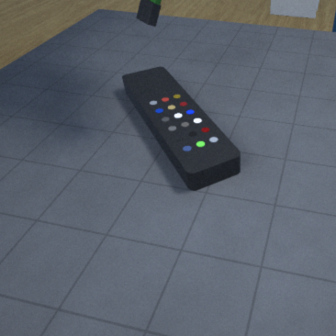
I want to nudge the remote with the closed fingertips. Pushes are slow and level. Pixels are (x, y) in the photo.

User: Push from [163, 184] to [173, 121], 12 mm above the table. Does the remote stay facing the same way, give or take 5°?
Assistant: No.
